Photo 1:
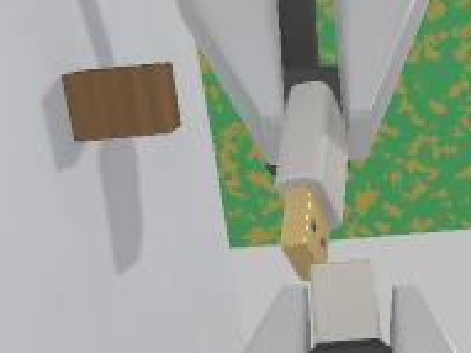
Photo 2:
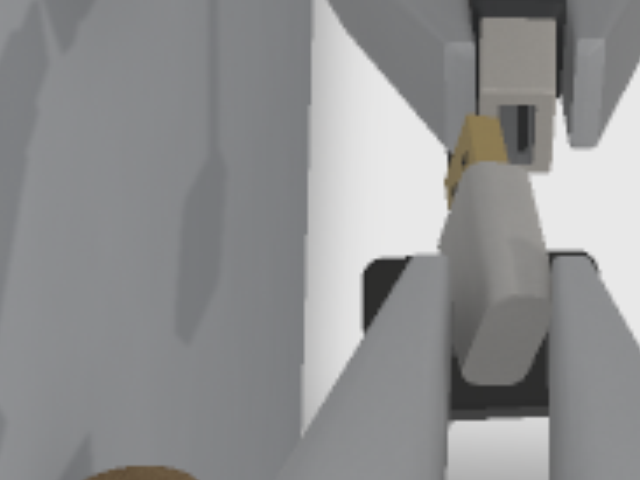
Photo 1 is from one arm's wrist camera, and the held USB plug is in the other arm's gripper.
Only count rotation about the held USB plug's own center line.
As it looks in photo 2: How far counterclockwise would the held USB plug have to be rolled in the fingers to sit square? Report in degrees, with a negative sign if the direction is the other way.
16

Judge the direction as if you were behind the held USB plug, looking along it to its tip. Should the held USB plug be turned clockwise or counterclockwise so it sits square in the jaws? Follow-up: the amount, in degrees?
16° counterclockwise
